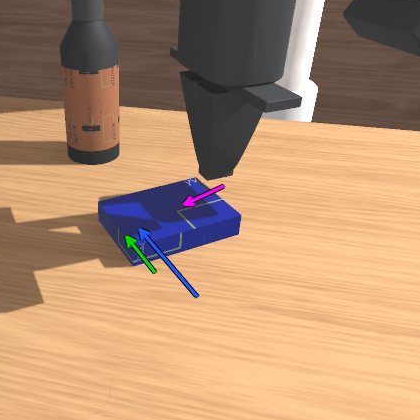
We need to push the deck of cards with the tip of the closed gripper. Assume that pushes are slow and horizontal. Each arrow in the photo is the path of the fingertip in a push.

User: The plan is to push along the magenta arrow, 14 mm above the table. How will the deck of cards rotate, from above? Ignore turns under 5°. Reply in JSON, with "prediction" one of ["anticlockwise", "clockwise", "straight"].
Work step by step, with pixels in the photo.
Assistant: The push goes from (222, 186) to (184, 204).
In the photo, it goes mostly left.
The center of mass is at (167, 217).
The push's line passes through the center of mass.
Pushing left, through the center of mass, slides it with almost no turn.
Answer: {"prediction": "straight"}
